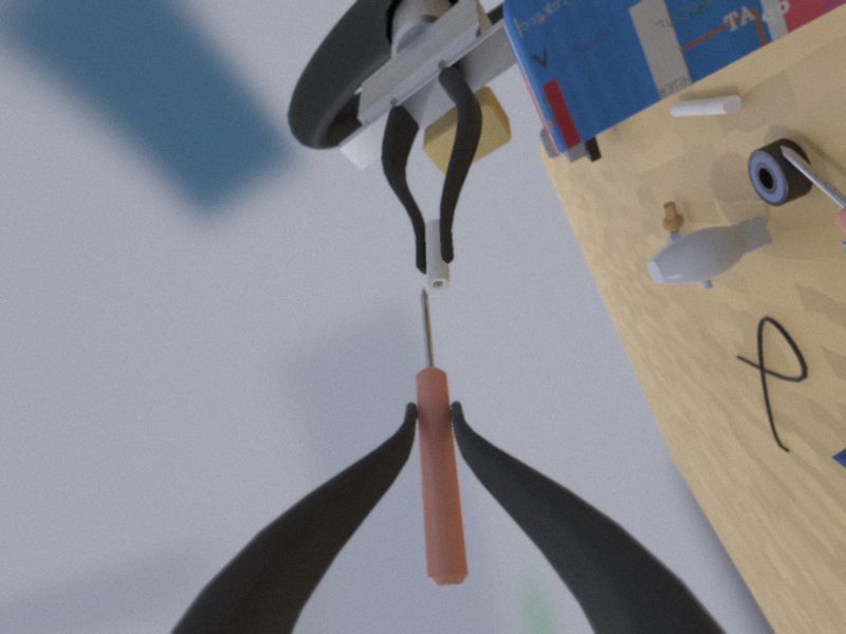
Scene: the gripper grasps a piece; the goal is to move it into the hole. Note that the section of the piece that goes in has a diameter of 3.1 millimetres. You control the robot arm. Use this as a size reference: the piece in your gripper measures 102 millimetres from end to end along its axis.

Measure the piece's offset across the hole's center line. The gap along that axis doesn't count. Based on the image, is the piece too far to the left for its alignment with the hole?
Yes

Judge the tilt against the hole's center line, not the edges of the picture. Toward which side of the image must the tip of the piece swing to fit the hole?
Right

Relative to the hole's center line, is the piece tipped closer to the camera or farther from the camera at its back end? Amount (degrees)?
2.1 deg closer
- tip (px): [423, 287]
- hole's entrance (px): [438, 284]
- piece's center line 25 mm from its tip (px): [427, 338]
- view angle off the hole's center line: 53.2 deg
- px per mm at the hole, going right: 2.4
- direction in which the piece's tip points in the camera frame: [-0.06, -0.82, 0.56]

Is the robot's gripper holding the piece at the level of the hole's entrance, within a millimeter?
yes
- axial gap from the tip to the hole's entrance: 0.2 mm
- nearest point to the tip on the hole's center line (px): [438, 285]
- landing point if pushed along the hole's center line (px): [423, 286]
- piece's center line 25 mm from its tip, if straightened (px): [424, 340]
